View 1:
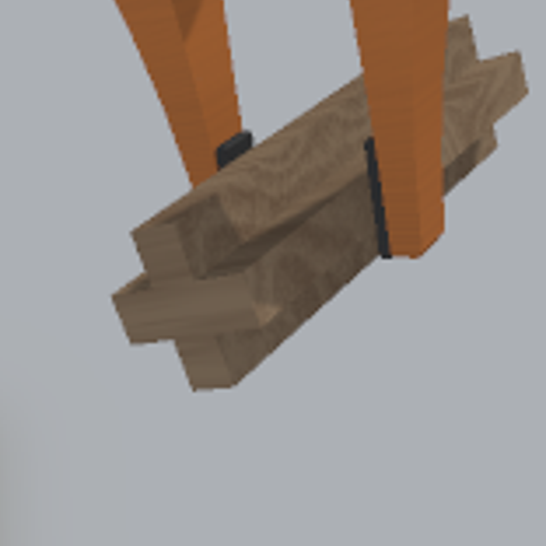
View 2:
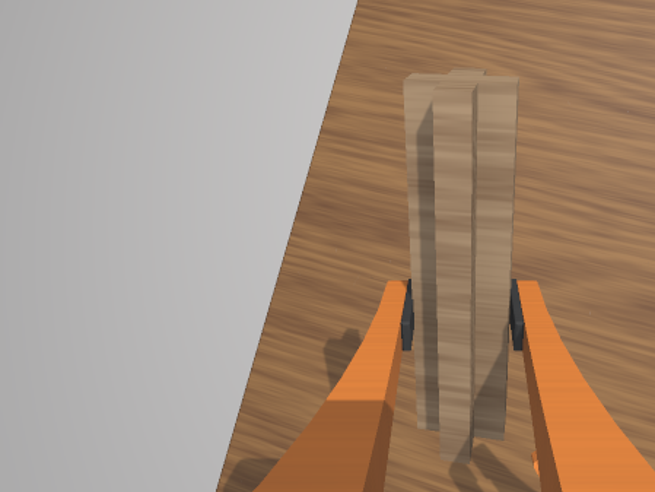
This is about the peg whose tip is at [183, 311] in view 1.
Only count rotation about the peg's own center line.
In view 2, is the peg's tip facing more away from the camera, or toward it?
Away

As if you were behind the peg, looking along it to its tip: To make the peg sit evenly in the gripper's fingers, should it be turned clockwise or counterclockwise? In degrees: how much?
9.2° counterclockwise
